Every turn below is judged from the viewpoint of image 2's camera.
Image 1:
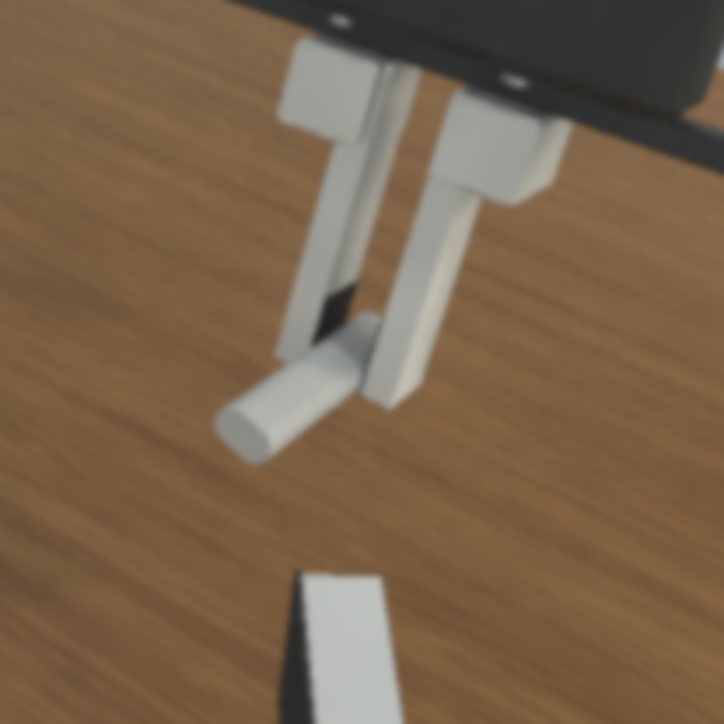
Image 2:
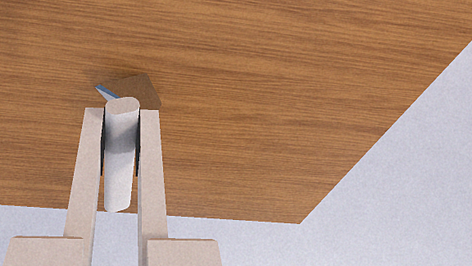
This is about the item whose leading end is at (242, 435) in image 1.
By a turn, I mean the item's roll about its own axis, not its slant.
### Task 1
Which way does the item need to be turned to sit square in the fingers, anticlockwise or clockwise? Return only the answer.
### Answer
clockwise
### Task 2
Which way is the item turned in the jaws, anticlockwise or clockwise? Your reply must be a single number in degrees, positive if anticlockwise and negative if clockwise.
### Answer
+17.8
